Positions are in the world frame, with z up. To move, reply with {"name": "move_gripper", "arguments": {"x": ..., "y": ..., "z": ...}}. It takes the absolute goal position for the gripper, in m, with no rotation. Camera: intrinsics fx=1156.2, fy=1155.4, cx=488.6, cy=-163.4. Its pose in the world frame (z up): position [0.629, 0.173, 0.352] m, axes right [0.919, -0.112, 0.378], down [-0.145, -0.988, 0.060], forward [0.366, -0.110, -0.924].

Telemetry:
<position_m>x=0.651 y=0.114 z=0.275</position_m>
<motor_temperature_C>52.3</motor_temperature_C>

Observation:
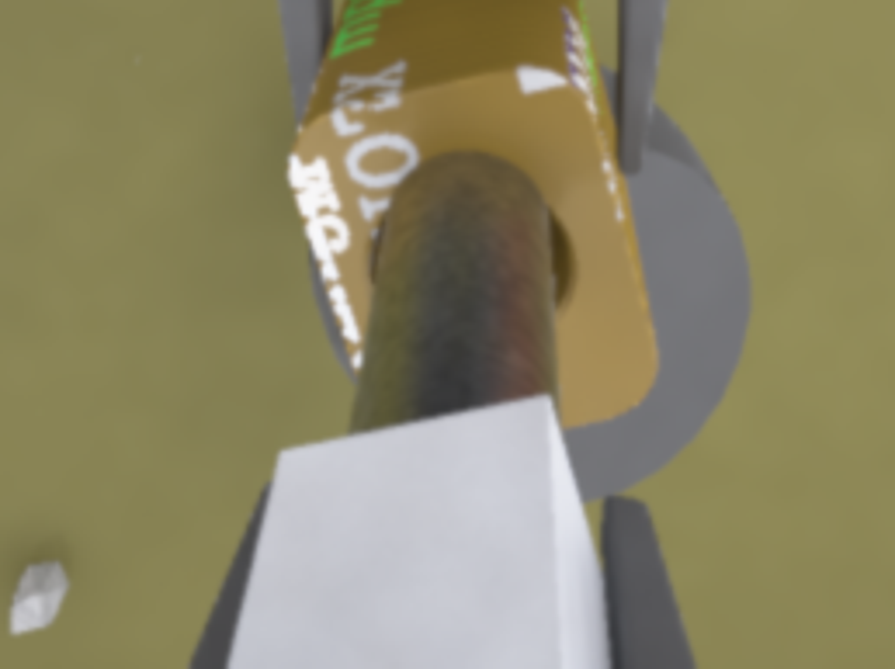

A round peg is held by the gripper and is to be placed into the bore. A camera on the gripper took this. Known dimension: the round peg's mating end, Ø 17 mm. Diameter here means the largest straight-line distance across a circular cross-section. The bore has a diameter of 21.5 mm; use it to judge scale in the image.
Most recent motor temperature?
52.3 C
